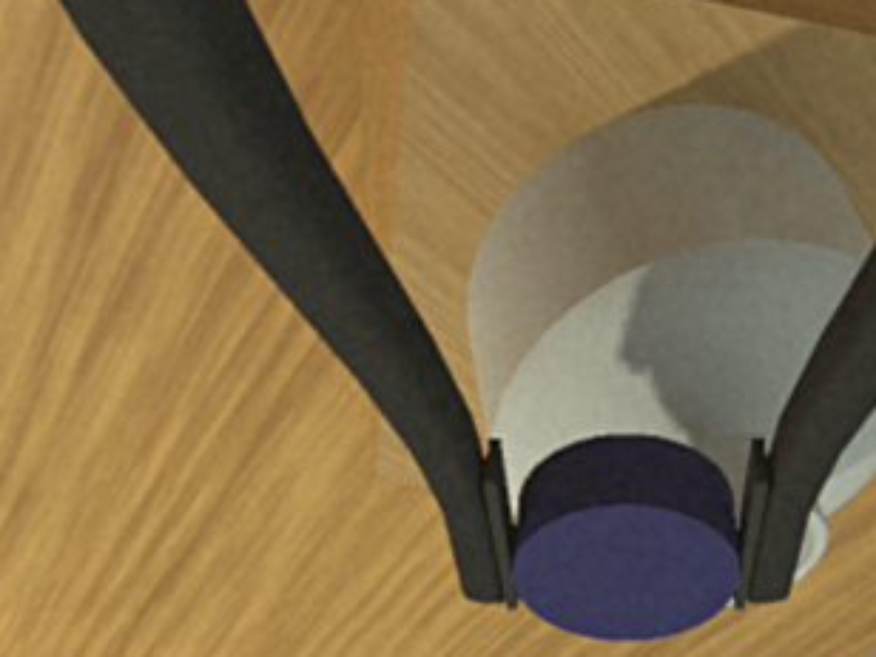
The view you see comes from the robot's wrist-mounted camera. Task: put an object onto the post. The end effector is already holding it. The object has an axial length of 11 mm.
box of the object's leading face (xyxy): [517, 431, 734, 574]
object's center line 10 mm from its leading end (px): [625, 571]

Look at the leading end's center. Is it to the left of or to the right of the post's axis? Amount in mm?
14.3 mm left
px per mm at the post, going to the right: 6.7

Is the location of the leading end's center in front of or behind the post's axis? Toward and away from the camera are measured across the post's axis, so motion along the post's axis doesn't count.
in front

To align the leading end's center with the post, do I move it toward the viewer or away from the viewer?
away
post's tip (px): [748, 557]
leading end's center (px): [625, 509]
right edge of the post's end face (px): [826, 533]
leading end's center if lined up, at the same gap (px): [754, 573]
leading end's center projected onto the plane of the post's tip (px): [621, 493]

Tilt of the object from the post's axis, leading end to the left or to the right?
right

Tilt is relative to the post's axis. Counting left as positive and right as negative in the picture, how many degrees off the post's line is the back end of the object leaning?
11°
